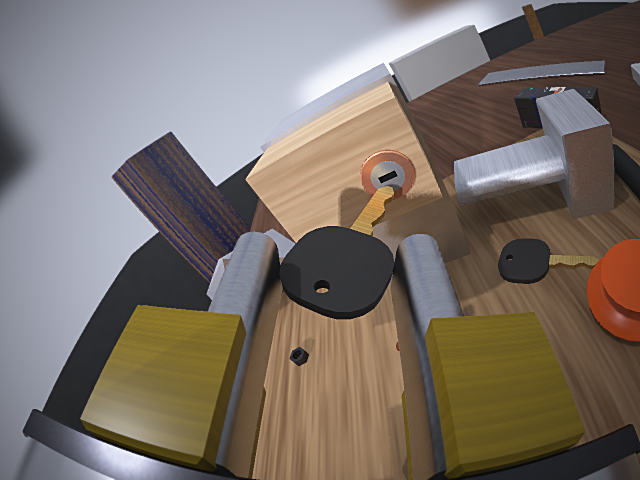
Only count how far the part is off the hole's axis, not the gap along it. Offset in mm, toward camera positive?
-3.1 mm
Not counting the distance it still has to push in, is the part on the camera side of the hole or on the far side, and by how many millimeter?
On the far side, 3.1 mm.
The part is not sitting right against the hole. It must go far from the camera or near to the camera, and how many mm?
Near to the camera, by 3.1 mm.
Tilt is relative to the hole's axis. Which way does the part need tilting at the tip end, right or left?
Left
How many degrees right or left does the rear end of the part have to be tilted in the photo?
23° right.
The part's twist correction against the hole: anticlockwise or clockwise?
The twist correction is anticlockwise.
